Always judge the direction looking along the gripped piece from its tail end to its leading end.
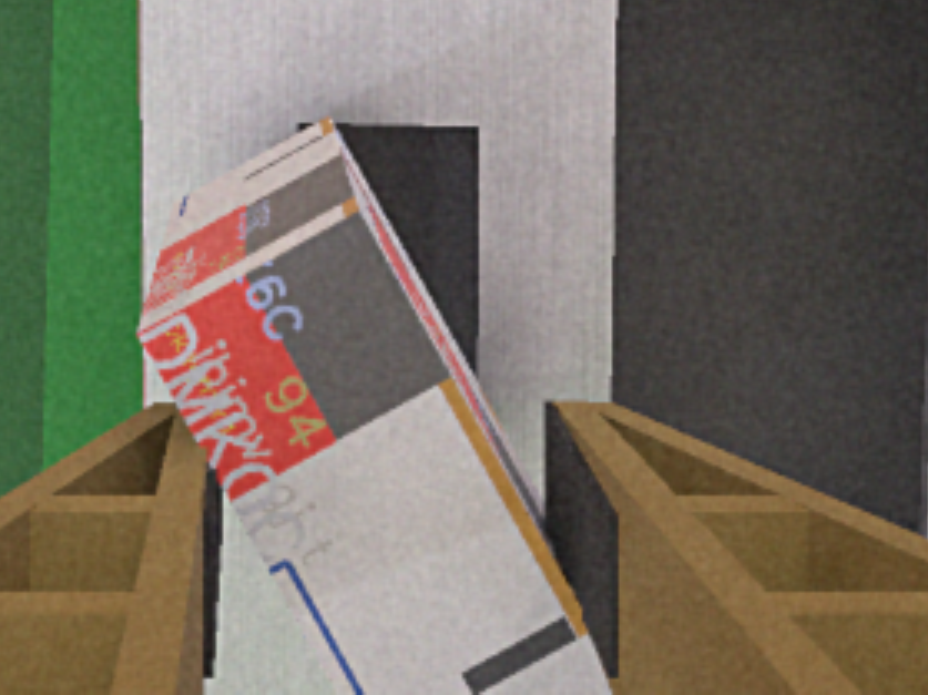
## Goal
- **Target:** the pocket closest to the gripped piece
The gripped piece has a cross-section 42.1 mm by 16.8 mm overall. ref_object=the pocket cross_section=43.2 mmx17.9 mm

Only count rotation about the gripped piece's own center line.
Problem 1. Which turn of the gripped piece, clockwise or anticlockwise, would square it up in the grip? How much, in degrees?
clockwise, 29 degrees
